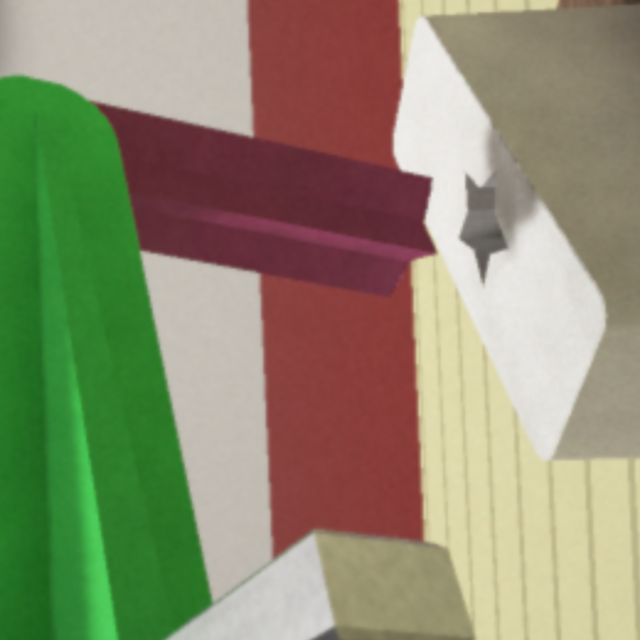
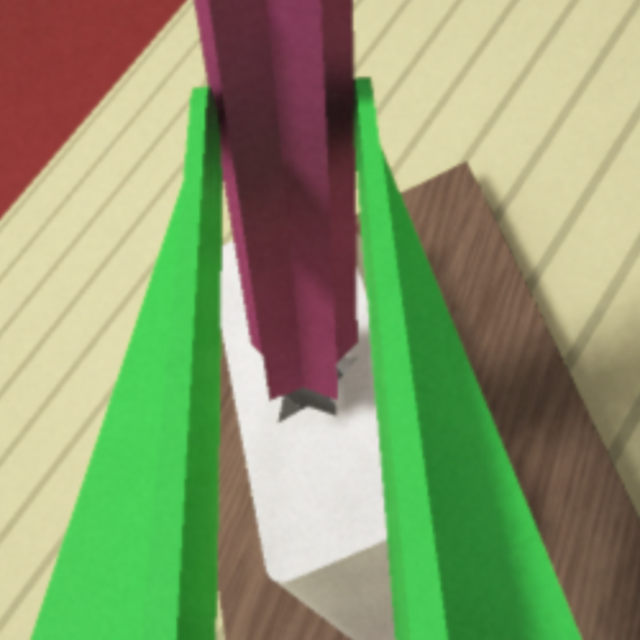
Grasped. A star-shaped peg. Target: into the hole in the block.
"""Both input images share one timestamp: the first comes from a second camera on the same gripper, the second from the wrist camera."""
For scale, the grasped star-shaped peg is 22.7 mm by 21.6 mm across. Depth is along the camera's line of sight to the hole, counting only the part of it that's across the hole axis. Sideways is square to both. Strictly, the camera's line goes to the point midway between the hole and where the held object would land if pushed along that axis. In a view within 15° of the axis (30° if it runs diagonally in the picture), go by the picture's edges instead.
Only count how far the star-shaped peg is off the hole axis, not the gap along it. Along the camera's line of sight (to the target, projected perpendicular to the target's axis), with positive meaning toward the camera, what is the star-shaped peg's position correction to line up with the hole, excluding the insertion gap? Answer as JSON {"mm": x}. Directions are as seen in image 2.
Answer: {"mm": -8.8}
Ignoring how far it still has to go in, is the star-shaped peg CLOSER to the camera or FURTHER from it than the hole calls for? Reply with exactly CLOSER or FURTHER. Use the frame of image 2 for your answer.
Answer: CLOSER
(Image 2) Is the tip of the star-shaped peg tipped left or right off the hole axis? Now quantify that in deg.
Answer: Left, 17.4°
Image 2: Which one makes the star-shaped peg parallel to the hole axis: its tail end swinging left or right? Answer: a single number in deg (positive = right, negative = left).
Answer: -17.4
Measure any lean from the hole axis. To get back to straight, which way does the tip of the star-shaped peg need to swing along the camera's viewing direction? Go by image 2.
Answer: Toward the camera
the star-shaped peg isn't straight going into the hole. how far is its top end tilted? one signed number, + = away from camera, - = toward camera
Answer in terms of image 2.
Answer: -14.4°
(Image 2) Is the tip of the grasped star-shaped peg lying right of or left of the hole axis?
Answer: Right
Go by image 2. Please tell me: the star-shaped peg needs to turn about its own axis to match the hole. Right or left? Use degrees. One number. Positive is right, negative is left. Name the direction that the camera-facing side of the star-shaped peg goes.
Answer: -4.5
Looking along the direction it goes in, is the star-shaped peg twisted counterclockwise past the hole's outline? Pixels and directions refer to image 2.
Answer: Yes.
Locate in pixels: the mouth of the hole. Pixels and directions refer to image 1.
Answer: x=481, y=223
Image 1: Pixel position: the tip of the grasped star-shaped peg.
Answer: x=404, y=232
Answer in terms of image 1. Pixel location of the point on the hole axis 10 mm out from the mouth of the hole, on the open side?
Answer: x=426, y=225
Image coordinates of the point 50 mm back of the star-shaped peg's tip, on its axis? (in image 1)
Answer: x=149, y=180
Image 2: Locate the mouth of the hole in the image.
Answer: x=309, y=379
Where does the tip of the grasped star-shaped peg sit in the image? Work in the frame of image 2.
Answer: x=304, y=362
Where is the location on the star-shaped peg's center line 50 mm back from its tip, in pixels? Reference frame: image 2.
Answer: x=290, y=214
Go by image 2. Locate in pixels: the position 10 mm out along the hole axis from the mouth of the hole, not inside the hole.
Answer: x=290, y=358
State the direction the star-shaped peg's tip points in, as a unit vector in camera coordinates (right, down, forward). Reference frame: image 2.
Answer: [0.06, 0.65, 0.76]
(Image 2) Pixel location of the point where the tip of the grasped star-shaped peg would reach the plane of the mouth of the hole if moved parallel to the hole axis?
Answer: x=336, y=398
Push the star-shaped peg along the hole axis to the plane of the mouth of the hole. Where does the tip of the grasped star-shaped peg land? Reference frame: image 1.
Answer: x=501, y=228
